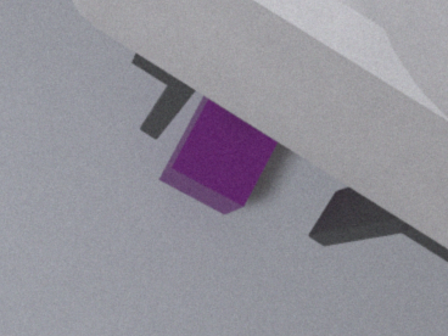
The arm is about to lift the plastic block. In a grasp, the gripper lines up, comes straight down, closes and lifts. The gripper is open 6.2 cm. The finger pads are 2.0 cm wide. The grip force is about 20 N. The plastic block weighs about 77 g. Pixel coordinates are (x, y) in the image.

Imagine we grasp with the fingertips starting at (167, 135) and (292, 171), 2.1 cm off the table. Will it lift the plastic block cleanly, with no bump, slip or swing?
Yes.
